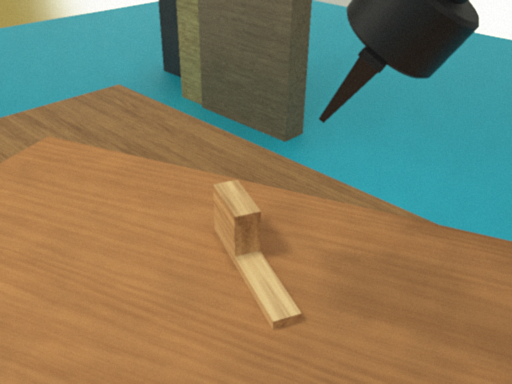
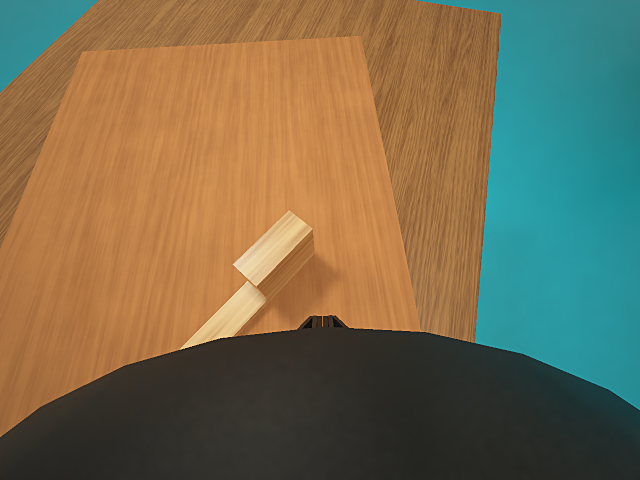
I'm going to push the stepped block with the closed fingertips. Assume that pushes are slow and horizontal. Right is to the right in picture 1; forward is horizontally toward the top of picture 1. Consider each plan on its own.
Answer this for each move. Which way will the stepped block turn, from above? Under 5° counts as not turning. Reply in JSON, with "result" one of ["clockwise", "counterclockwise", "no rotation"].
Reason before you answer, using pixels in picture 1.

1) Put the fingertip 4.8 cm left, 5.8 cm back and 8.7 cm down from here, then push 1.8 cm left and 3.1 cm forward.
Center of mass: (241, 232)
Path: (266, 236) to (247, 215)
The line of the push goes through the center of mass.
That leaves almost no lever to turn it.
Answer: {"result": "no rotation"}

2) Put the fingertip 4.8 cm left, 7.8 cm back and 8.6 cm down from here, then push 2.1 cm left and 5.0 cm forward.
Center of mass: (241, 232)
Path: (267, 249) to (244, 215)
Looking along the push, its line passes 0.1 cm left of the center of mass.
That leaves almost no lever to turn it.
Answer: {"result": "no rotation"}
